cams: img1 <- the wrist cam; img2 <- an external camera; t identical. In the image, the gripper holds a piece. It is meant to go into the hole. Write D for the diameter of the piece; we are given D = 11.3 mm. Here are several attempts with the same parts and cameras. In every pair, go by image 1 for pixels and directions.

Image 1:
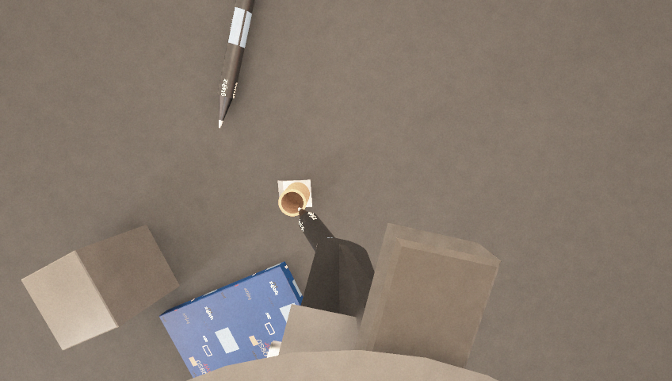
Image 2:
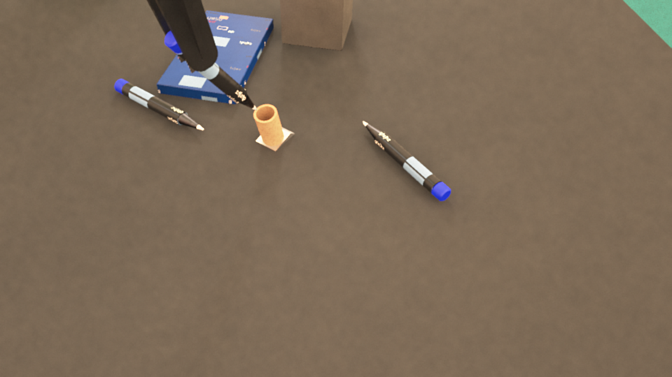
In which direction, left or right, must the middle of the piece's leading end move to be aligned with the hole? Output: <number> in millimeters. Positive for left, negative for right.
5

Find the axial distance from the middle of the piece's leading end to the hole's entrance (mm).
9 mm

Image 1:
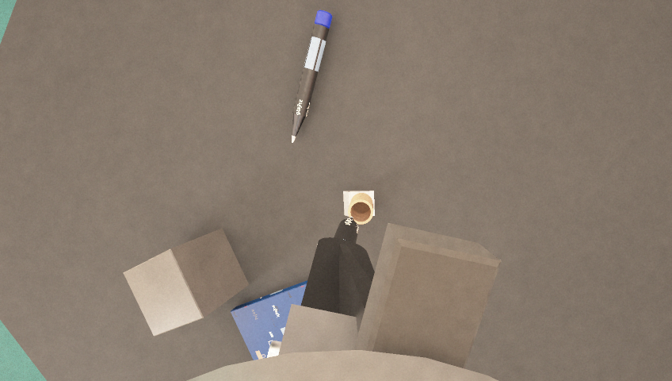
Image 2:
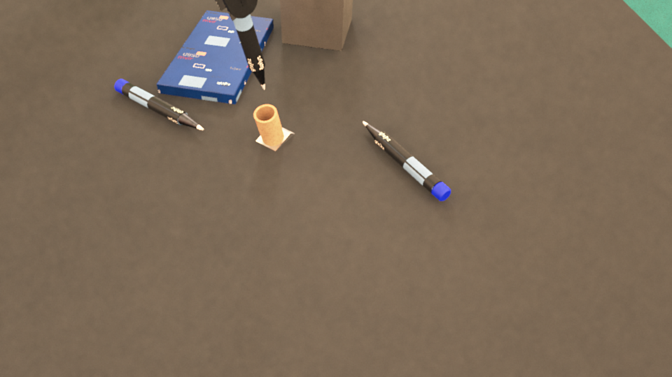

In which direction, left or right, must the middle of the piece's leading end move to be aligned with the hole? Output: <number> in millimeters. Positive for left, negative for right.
-5

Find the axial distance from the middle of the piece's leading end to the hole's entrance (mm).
23 mm

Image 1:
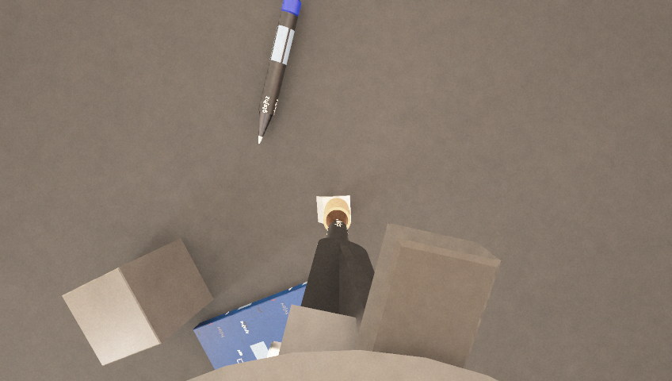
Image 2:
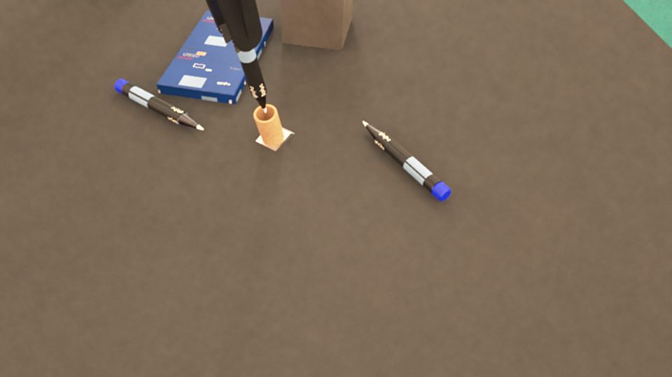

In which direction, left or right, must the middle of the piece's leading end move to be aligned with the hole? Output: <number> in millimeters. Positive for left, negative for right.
0

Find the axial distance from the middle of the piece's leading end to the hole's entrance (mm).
3 mm

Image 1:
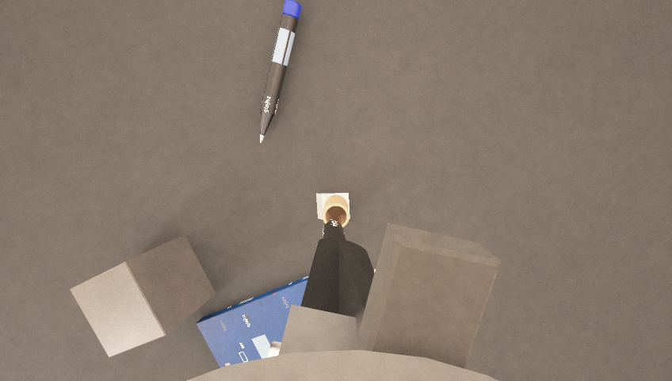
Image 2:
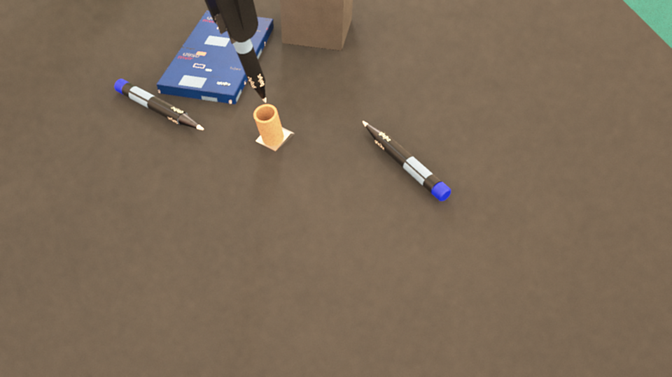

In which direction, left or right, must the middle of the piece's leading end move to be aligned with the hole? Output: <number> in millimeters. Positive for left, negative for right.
-3

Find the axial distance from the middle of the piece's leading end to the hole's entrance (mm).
11 mm
